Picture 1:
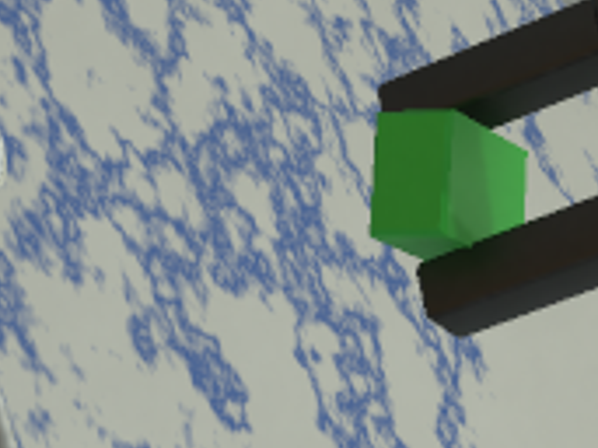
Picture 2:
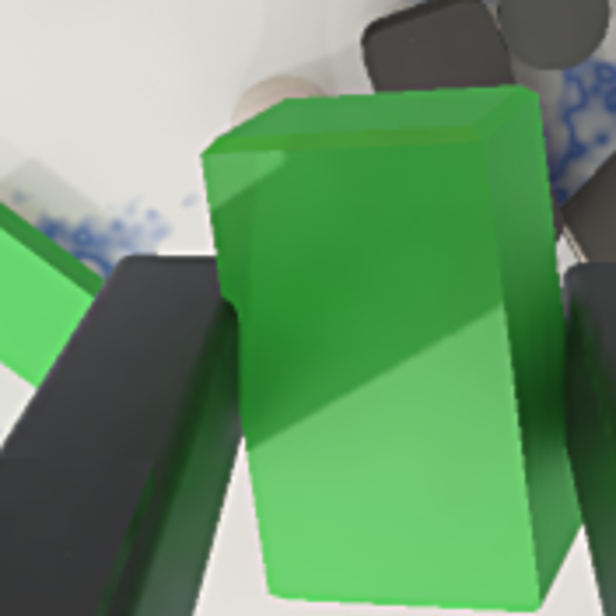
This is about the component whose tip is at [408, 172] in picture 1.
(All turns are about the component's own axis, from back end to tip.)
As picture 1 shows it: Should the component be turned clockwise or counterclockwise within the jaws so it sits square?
counterclockwise
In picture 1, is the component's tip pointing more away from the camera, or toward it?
toward
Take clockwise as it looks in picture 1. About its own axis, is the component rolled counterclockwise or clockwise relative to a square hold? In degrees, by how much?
19 degrees clockwise
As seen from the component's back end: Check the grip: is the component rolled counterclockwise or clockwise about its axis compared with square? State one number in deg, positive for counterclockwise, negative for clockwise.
19
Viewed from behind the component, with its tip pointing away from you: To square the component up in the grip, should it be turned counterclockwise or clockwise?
clockwise
